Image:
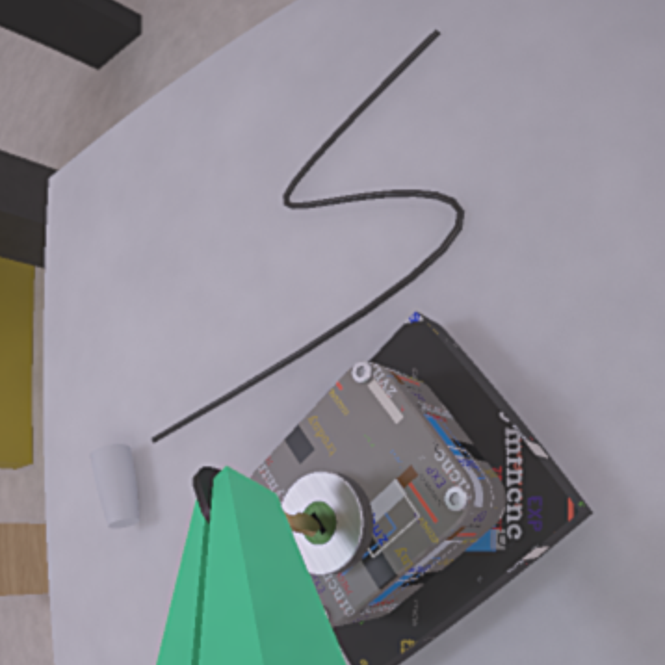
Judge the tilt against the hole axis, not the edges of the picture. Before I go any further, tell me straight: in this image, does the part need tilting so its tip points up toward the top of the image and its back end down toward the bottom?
Yes

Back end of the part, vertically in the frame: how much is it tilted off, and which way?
10.7°, up

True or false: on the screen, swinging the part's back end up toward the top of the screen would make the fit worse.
True

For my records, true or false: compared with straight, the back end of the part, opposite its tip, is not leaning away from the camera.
False

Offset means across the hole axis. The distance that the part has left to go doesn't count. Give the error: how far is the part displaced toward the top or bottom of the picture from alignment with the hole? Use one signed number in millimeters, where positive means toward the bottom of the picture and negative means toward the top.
+1.1 mm

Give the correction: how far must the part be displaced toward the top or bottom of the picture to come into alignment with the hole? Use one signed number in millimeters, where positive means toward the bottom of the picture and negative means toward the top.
-1.1 mm
